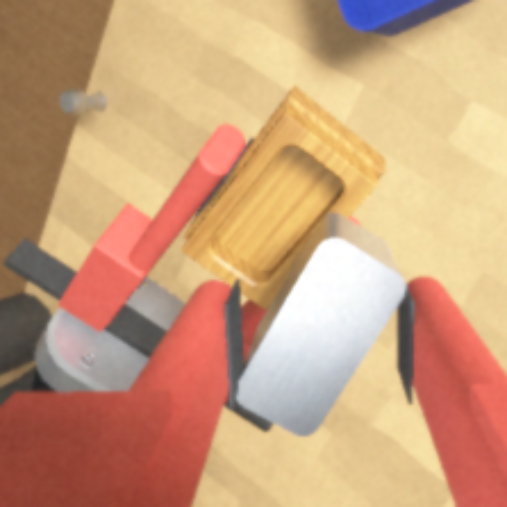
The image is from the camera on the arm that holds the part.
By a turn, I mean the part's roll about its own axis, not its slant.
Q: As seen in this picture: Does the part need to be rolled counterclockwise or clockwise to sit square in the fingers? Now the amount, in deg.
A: counterclockwise, 31.5 degrees
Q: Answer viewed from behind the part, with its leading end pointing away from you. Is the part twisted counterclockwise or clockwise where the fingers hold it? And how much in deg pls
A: clockwise, 31.5 degrees
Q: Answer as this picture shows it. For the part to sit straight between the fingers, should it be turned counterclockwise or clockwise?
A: counterclockwise
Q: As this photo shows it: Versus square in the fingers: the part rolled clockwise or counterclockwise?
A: clockwise
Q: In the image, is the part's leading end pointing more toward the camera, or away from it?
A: away
